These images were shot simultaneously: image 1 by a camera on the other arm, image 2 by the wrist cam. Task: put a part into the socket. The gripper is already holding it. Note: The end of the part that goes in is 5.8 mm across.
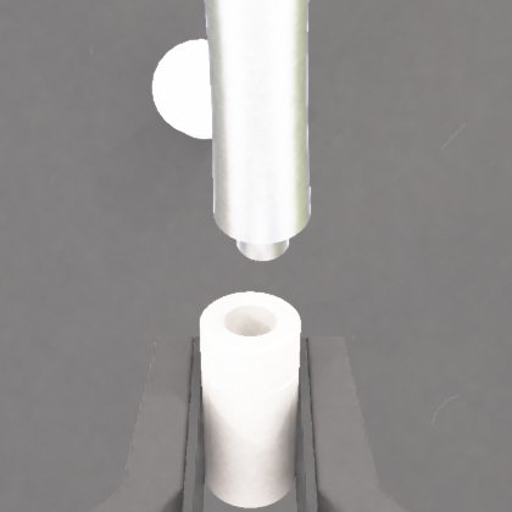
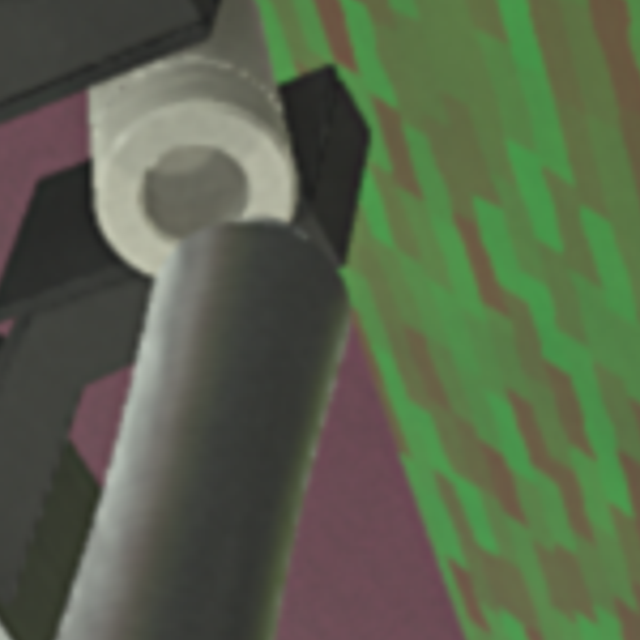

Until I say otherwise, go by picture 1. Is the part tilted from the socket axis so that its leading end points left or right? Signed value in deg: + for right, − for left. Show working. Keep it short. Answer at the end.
Leading end at [262, 243]
20 mm back along its center line: [258, 90]
If it were straight, that would be at [264, 70]
The difference has a component of 5.6 px left
At about 10.21 px/mm, that's 5.6 / 10.21 = 0.5 mm
Its tail end leans asin(0.5 / 20) = 1° that way, so its leading end points right
Final answer: +1
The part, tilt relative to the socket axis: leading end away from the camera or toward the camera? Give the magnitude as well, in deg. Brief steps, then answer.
If it were straight, the part would be seen about 60° from end-on
It's seen about 47° from end-on
Its tail end leans 60 - 47 = 13° toward the camera, so its leading end points away from the camera
Final answer: away, 13°
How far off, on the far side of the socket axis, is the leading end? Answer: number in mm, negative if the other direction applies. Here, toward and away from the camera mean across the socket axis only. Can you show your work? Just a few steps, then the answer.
Picture 1: leading end at [262, 243], socket at [250, 318]
Picture 2: leading end at [263, 259], socket at [196, 196]
Let g be the gap along the axis, d the offset away from picture 1's camera, and s the offset to the right in picture 1
s ≈ 1.4 mm
In picture 1 it looks 8.3 mm out along the axis: 0.81 g + 0.58 d - 0.01 s = 8.3
In picture 2 it looks 3.1 mm across the axis (right is positive): 0.94 d + 0.34 s = 3.1
Solving: g = 8.3 mm, d = 2.8 mm
Final answer: +2.8
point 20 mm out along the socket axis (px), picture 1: [250, 156]
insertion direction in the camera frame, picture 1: [0.00, 0.90, 0.44]
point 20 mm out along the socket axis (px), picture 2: [220, 369]
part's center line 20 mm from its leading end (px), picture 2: [209, 475]
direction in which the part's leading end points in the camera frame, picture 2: [0.22, -0.57, 0.79]
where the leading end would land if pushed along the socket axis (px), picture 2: [251, 194]
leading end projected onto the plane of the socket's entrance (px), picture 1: [262, 304]
